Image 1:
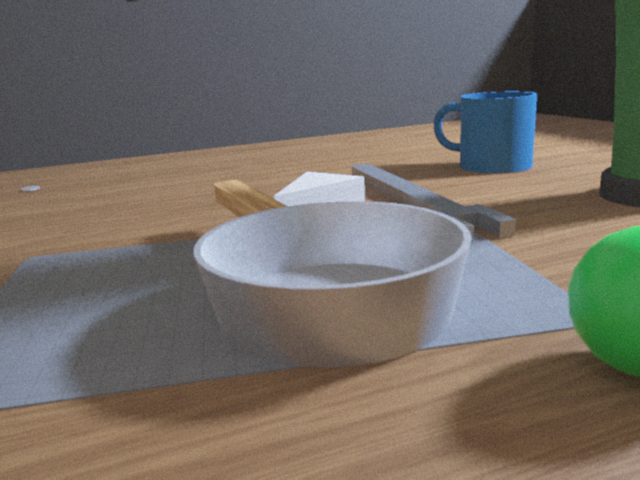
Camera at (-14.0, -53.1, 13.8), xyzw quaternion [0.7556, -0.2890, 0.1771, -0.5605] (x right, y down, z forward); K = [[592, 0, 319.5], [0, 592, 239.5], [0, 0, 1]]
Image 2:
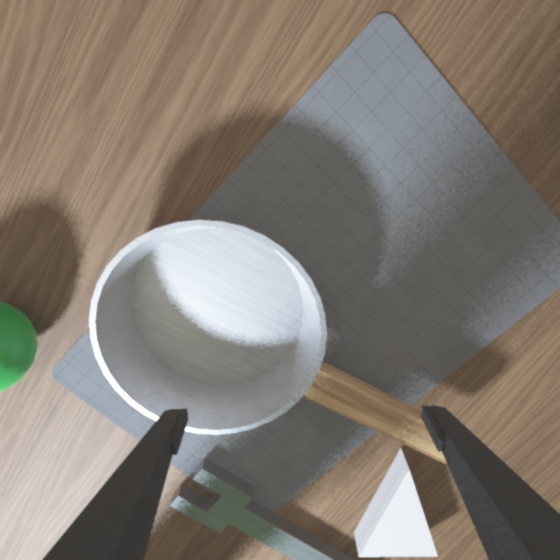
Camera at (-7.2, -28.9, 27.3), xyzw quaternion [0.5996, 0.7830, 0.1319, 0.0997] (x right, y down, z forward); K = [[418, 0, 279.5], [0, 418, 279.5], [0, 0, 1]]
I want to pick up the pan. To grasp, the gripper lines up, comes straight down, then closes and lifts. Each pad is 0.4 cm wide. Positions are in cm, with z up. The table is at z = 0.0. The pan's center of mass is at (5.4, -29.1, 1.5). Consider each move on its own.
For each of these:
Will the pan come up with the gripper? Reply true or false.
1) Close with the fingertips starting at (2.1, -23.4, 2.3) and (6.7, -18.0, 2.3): false
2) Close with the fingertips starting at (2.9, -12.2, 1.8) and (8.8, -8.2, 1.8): false
